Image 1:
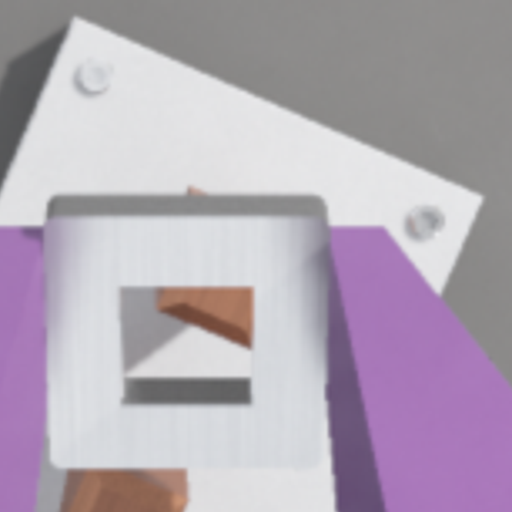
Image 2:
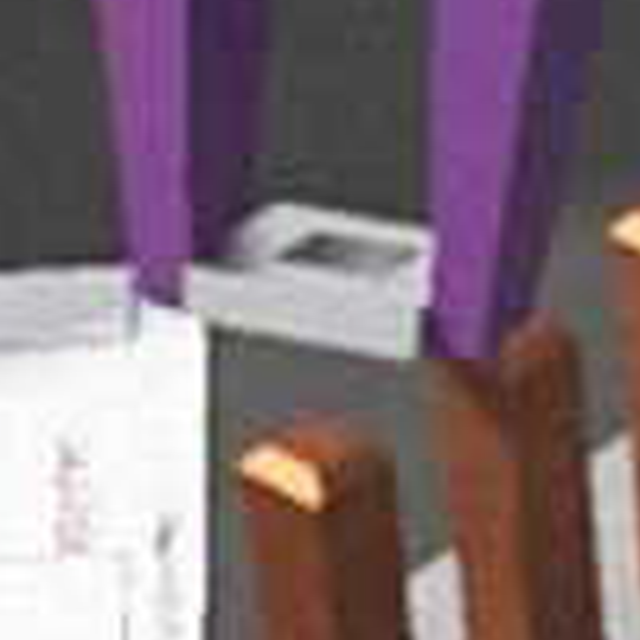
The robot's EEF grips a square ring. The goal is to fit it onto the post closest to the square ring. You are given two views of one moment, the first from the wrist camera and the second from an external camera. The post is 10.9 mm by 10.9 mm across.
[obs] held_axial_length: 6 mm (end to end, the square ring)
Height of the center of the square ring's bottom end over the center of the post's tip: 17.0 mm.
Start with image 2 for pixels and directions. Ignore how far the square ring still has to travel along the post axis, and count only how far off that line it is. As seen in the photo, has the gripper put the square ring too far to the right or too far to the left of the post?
It has put it too far to the right.

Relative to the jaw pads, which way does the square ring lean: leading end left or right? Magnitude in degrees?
Hard to tell from this view: probably between 13 degrees left and 15 degrees right. I'd look again from closer, or from another side.

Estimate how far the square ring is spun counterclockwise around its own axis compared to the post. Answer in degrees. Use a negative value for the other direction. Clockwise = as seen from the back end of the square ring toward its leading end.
24

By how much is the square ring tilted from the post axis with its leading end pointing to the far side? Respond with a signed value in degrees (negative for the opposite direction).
-17

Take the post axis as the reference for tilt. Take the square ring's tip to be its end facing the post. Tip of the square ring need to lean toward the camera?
No

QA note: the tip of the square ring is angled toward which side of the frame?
Left

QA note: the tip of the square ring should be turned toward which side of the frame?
Right

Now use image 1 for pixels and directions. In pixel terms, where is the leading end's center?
(186, 319)

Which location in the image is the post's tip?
(227, 284)

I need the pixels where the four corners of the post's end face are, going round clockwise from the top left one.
(209, 238), (272, 266), (245, 329), (182, 302)

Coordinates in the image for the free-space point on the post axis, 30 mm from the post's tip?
(241, 320)

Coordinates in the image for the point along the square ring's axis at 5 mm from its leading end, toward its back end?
(186, 343)

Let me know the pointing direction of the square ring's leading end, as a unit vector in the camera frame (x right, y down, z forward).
[-0.01, -0.43, 0.90]

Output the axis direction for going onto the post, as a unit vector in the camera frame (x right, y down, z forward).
[-0.03, -0.11, 0.99]

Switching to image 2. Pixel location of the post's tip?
(315, 444)

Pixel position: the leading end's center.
(345, 308)

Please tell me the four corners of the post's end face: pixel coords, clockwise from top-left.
(266, 447), (315, 416), (363, 442), (314, 473)

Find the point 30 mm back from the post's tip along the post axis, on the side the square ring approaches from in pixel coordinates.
(284, 202)

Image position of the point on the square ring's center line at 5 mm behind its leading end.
(347, 261)

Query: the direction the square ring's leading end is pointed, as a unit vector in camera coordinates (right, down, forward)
[-0.14, 0.93, 0.35]

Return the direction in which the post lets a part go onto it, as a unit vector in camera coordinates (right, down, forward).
[-0.05, 0.77, 0.64]

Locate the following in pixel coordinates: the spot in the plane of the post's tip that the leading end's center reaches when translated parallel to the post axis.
(361, 443)

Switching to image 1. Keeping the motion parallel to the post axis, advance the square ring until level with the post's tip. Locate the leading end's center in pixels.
(183, 298)

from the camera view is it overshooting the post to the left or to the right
to the left
